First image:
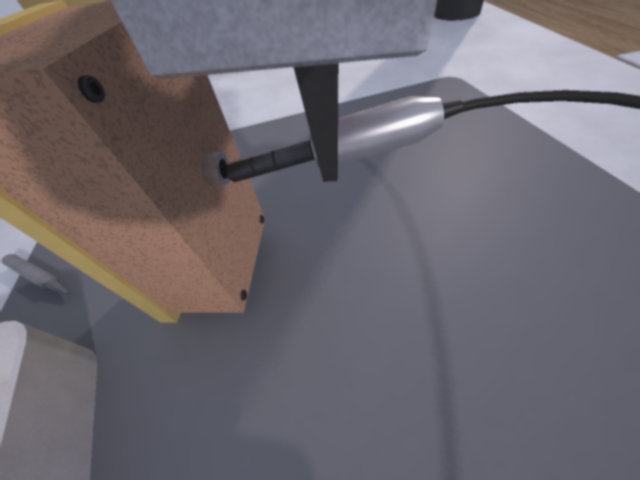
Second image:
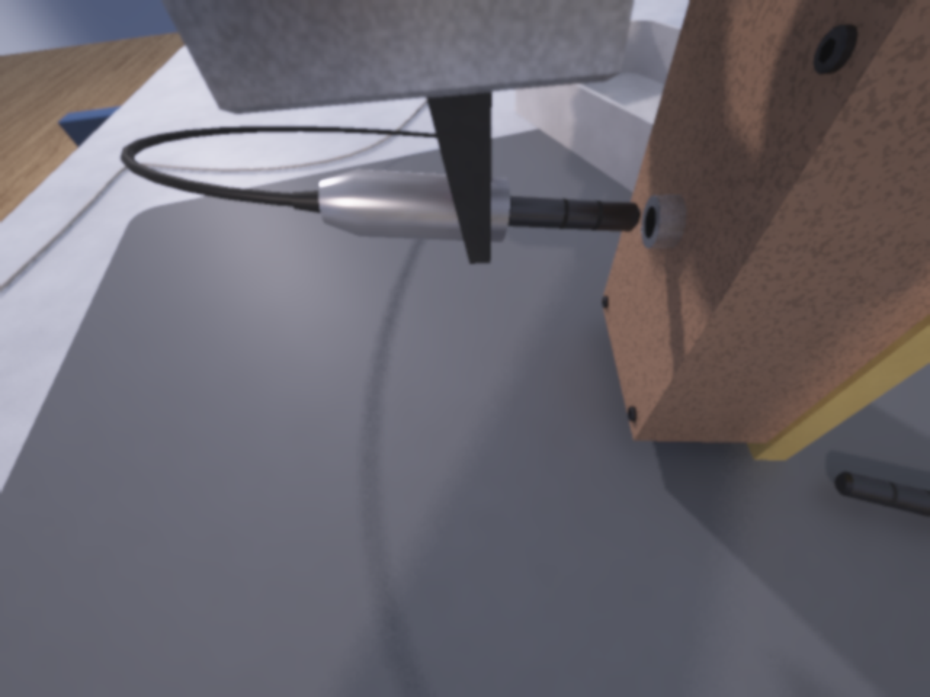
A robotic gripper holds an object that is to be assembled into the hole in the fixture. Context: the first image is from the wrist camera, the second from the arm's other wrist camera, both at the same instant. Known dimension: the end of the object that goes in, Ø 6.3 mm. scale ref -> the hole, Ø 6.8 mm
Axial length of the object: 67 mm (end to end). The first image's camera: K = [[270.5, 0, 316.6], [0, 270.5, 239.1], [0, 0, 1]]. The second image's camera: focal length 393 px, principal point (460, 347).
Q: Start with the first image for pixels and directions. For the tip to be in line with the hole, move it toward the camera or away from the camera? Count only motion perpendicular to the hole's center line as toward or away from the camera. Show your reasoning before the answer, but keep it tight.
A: The first image: tip at (229, 174), hole at (223, 169)
The second image: tip at (635, 217), hole at (650, 222)
Let g be the gap along the axis, d the offset away from the first image's camera, and s the offset downward in the first image
s ≈ 1.8 mm
In the first image it looks 1.5 mm out along the axis: 0.91 g + 0.42 d = 1.5
In the second image it looks -1.2 mm across the axis (down is positive): 0.95 d + 0.31 s = -1.2
Solving: g = 2.5 mm, d = -1.9 mm
=> Away
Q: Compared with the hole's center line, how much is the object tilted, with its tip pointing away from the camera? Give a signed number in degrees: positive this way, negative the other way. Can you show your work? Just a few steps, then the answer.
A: If it were straight, the object would be seen about 66° from end-on
It's seen about 66° from end-on
Its rear end leans 66 - 66 = 0°
=> 0
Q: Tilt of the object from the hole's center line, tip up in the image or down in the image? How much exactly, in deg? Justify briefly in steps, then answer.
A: Tip at (229, 174)
50 mm back along its center line: (378, 130)
If it were straight, that would be at (381, 164)
The difference has a component of 33.7 px up in the image
At about 3.43 px/mm, that's 33.7 / 3.43 = 9.8 mm
Its rear end leans asin(9.8 / 50) = 11° that way, so its tip points down in the image
=> Down, 11 deg
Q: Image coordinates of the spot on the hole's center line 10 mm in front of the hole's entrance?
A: (251, 167)
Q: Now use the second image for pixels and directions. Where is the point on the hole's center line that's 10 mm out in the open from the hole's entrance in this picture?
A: (603, 224)
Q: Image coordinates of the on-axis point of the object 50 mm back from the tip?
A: (409, 206)
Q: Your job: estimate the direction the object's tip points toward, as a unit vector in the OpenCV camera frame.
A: [0.99, 0.01, 0.10]
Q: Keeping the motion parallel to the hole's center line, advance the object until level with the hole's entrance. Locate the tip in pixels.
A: (647, 217)
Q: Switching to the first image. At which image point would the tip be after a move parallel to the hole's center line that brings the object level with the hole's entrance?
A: (222, 174)
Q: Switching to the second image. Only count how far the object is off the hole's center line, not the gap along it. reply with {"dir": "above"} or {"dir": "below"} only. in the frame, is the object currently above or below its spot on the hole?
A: {"dir": "above"}
